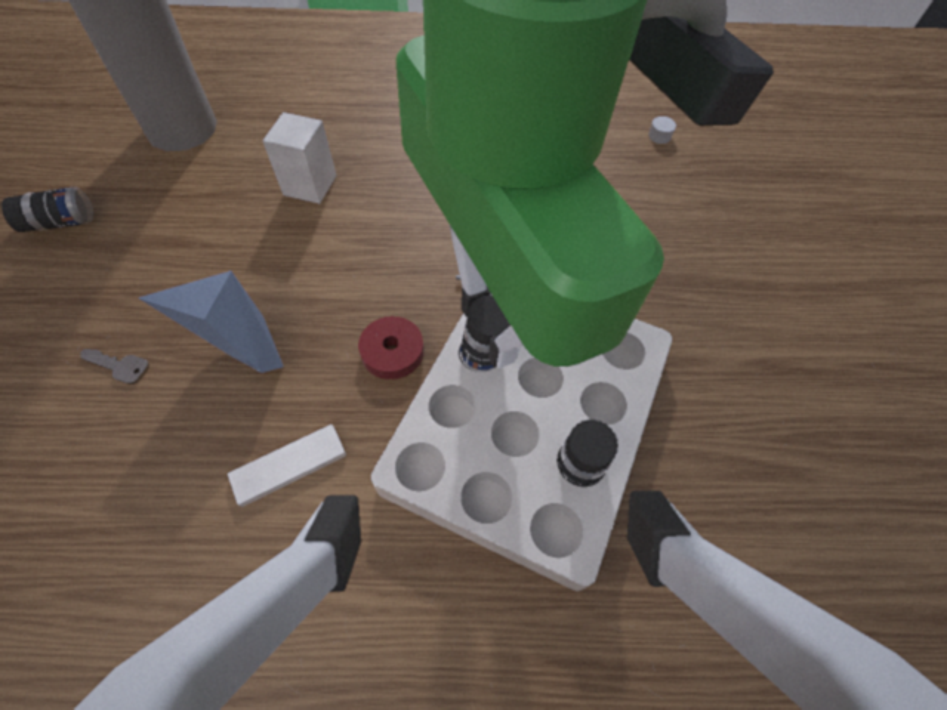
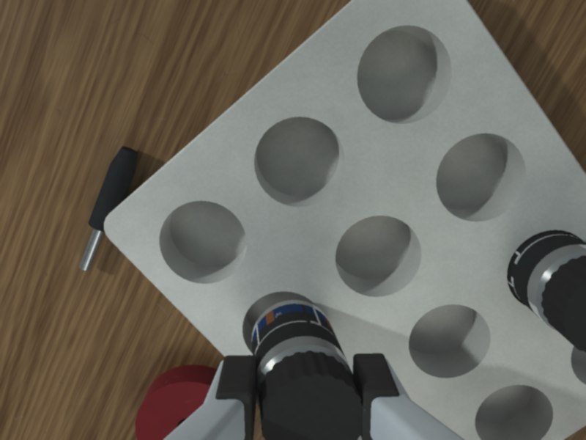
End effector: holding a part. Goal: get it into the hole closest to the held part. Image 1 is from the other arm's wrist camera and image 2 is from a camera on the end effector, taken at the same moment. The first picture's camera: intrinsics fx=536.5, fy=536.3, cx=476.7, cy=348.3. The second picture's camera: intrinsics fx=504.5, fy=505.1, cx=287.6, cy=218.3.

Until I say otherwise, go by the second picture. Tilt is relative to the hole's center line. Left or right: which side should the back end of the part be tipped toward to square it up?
Left

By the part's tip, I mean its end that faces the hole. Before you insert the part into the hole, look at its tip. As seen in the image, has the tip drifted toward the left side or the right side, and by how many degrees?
The left side, 5.4 degrees

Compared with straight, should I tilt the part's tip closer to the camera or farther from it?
Closer to the camera.

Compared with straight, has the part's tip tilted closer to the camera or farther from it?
Farther from the camera.

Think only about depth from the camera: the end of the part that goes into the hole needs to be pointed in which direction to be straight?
Toward the camera

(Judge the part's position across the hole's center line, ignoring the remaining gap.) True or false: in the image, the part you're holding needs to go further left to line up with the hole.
True

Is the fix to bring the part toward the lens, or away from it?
Toward the lens, 1 mm.
